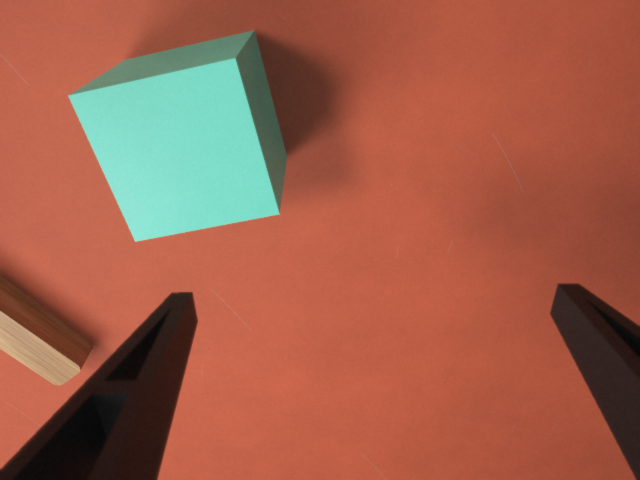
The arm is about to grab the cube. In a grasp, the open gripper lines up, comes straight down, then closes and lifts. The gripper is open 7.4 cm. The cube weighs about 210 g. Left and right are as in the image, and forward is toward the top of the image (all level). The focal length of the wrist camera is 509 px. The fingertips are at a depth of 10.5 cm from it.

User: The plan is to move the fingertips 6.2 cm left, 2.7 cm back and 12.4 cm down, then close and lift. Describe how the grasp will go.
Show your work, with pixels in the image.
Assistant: Open fingertips: (121, 181) and (287, 177)
Their height above the table: 3.6 cm
Way in: clear.
The fingers overlap it by 2.6 cm from their tips.
Width at the pads: 6.4 cm
Once gripped, the pads press on it about 5° from head-on.
Weight: about 210 g
Center of mass: (197, 132), 2.0 cm horizontally from the middle of where it's gripped
The pads can hold that.
Answer: It's held firmly, and lifts cleanly.
